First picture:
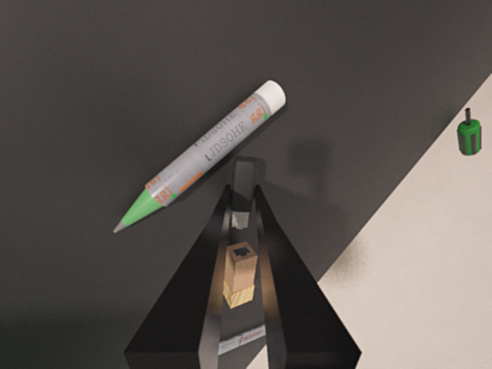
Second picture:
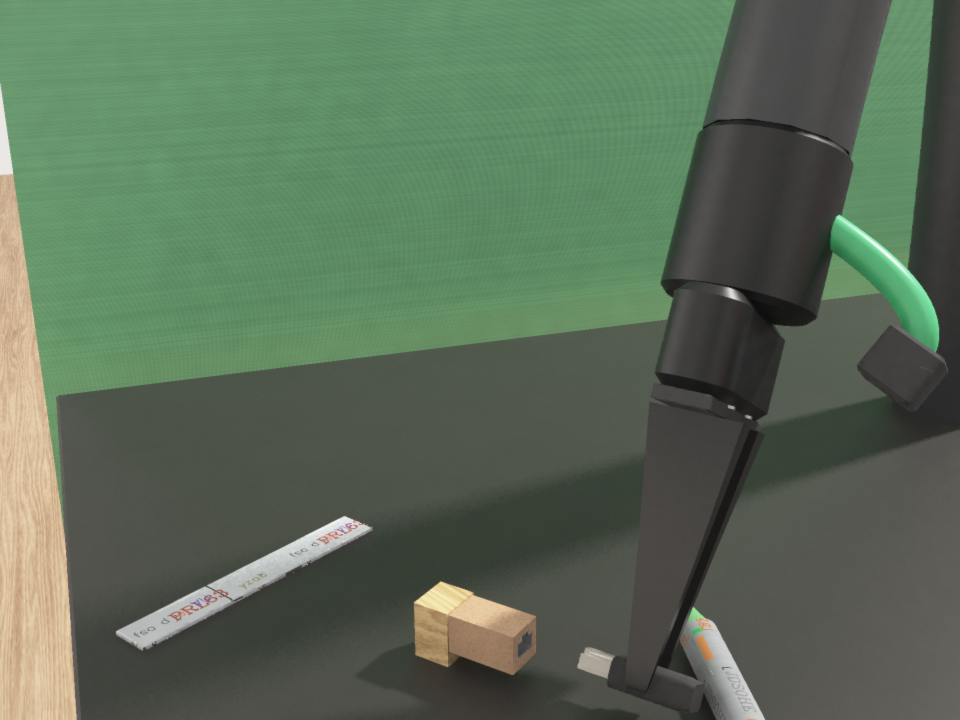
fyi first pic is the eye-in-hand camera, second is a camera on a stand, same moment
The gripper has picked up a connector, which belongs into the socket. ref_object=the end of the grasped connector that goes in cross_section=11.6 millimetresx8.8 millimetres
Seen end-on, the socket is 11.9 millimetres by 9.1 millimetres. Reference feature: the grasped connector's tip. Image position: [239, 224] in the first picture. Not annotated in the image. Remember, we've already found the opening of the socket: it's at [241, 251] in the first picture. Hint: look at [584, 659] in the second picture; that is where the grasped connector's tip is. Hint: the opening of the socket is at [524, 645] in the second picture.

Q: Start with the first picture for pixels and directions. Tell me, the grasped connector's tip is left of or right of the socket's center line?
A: Left
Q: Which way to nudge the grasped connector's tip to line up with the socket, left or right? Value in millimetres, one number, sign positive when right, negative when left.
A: 3
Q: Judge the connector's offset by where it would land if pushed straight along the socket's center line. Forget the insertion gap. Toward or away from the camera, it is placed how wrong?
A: Too much toward the camera
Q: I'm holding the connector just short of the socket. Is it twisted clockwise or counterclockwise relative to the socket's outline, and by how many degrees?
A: Clockwise, 28 degrees.
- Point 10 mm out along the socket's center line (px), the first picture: [242, 241]
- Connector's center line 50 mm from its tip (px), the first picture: [245, 161]
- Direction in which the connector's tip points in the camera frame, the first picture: [-0.08, 0.90, 0.44]
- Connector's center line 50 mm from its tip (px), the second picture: [692, 696]
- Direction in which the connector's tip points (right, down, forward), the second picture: [-0.85, -0.18, 0.50]
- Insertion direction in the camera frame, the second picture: [-0.84, -0.18, 0.51]
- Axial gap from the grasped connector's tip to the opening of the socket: 27 mm
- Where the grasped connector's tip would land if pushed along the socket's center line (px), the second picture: [529, 640]
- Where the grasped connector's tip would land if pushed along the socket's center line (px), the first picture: [236, 252]
